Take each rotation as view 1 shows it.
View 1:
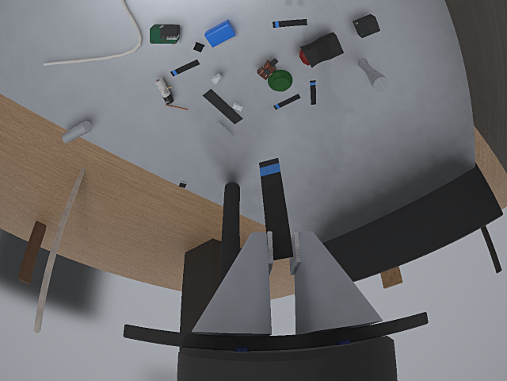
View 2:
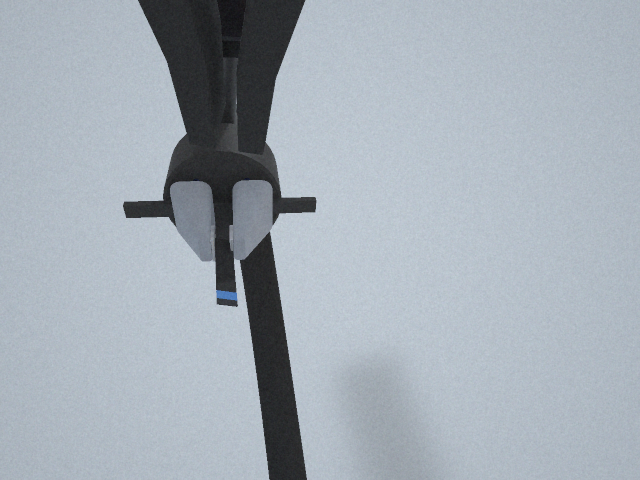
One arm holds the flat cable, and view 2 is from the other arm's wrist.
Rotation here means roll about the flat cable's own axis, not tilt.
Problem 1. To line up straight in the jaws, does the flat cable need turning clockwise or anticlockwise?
clockwise
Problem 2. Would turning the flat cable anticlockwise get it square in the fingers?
no
